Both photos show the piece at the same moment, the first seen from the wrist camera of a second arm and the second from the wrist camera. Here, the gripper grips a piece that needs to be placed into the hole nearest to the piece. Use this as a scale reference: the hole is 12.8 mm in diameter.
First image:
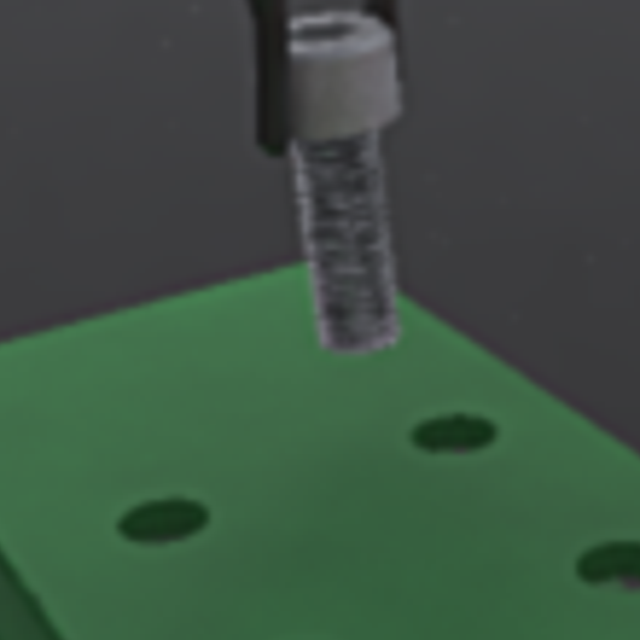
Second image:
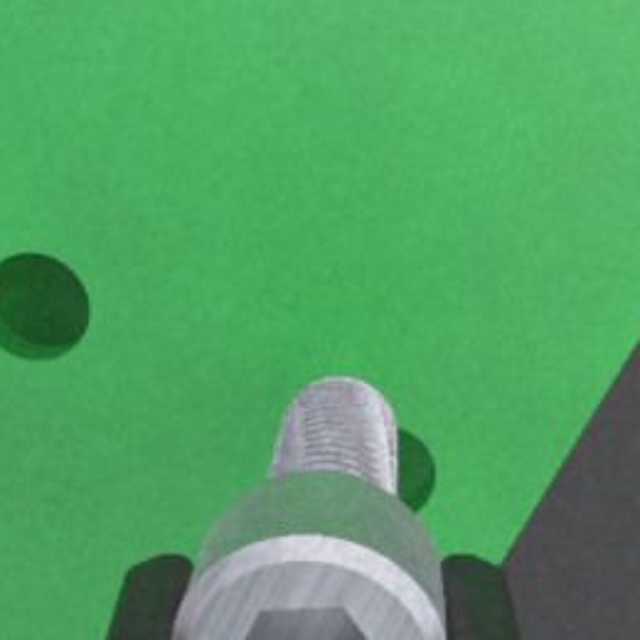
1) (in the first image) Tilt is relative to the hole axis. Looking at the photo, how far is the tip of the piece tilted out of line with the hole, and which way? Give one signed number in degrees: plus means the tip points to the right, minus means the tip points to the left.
1.7°

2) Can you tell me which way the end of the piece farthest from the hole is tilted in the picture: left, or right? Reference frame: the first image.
Left

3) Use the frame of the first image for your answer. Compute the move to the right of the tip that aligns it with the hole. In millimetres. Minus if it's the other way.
12

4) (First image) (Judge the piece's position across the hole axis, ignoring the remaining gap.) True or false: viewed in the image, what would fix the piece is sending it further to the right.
True

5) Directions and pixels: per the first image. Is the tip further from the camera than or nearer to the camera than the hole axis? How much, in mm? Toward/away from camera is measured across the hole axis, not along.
3 mm further

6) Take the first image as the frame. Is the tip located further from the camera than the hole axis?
yes

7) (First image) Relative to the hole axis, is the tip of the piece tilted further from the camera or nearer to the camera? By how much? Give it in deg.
1.9° further

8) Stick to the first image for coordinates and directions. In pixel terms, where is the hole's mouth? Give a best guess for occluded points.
[454, 433]

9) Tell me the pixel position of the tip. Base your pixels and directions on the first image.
[359, 338]

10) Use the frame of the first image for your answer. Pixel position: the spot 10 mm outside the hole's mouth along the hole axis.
[449, 370]

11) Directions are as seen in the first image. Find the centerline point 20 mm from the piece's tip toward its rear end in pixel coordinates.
[343, 208]

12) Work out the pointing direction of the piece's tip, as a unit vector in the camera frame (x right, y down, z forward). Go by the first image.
[0.13, 0.82, 0.56]

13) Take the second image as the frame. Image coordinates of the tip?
[340, 427]

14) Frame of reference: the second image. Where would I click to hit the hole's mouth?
[382, 475]

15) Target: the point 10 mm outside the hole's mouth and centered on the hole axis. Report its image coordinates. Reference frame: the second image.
[385, 511]

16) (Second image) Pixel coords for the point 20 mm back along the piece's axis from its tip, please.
[329, 508]

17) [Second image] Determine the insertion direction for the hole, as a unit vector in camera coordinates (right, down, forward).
[0.00, -0.29, 0.96]

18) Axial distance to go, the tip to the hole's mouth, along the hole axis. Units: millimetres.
15 mm

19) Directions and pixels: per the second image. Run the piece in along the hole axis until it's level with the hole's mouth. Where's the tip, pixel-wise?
[340, 382]

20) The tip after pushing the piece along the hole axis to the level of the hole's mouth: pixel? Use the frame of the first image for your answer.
[368, 431]

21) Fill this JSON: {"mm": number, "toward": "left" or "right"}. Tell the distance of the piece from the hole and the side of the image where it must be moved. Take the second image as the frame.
{"mm": 4, "toward": "right"}

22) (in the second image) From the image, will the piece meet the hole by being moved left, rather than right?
No

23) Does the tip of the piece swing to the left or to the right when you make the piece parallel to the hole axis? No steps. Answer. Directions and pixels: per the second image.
left

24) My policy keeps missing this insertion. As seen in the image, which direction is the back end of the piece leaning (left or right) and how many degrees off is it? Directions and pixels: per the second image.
Left, 2.5 degrees
